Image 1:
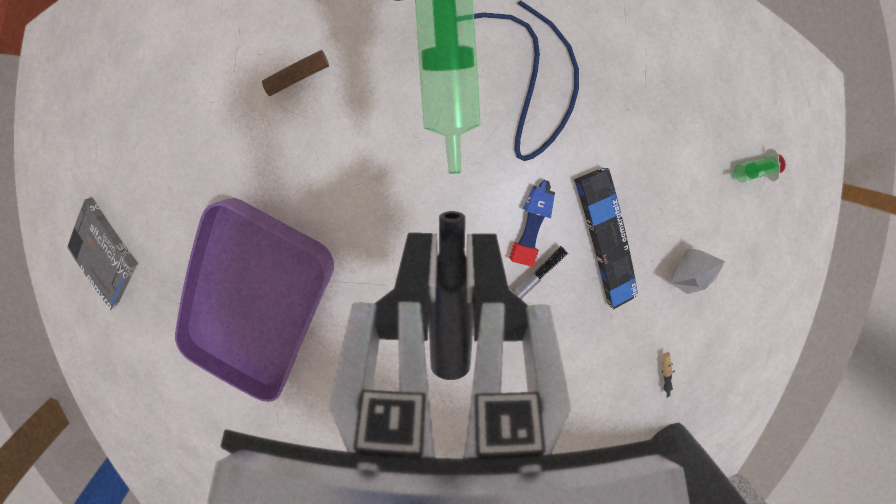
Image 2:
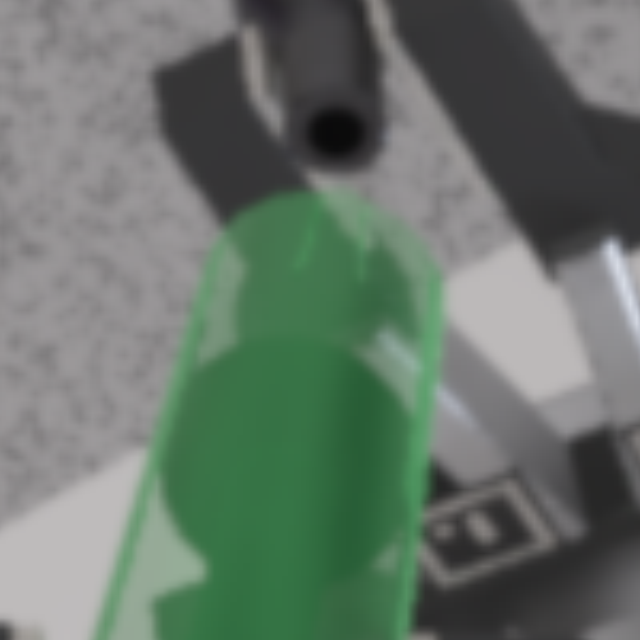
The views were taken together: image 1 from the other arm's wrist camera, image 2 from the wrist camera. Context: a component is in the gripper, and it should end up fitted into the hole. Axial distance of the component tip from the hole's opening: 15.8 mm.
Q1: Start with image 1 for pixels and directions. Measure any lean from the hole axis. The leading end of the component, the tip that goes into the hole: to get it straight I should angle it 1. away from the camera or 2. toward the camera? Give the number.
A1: 1
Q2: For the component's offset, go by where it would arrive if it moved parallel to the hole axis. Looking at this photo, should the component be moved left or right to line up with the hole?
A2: It should be moved left.
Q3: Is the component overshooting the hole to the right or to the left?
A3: right
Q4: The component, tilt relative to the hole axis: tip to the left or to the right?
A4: right
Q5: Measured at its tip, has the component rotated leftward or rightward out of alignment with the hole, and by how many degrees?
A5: Rightward, 4°
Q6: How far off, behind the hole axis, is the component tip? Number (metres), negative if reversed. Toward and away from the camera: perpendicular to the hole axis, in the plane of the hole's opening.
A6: 0.001
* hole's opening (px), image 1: (452, 215)
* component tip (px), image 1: (454, 172)
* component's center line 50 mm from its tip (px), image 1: (445, 29)
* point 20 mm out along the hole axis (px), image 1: (452, 161)
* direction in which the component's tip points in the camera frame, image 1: [0.06, 0.92, 0.39]
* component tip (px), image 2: (341, 209)
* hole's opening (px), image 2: (336, 132)
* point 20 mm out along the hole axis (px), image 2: (341, 250)
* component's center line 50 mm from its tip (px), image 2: (269, 551)
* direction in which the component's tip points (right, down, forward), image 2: [0.15, -0.67, 0.73]
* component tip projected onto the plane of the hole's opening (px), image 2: (337, 118)
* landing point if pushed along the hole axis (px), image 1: (454, 214)
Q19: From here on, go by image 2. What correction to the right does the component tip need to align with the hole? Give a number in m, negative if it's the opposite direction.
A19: 0.000
